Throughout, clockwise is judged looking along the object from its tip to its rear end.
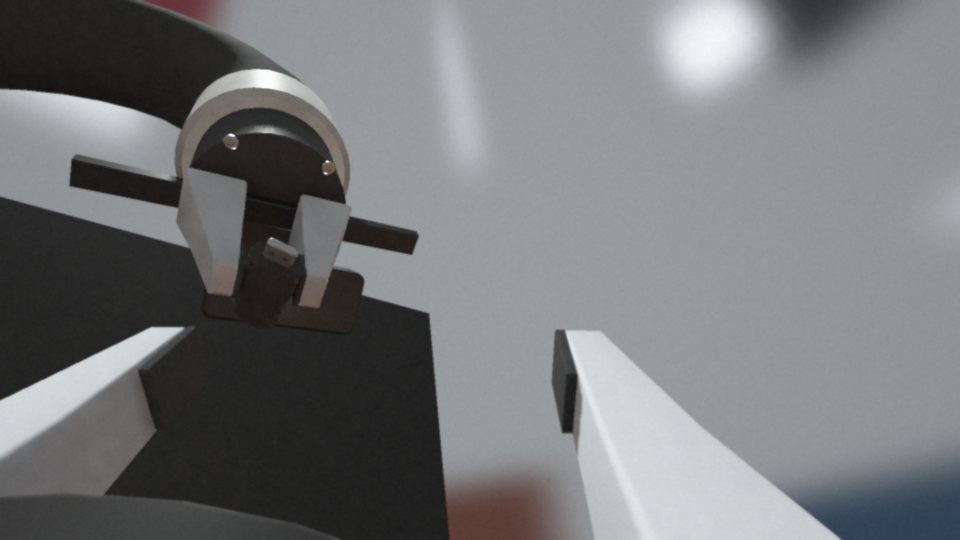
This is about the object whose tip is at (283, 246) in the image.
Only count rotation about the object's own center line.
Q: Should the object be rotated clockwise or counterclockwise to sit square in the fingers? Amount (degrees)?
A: counterclockwise, 19 deg
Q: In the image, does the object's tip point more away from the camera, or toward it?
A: toward
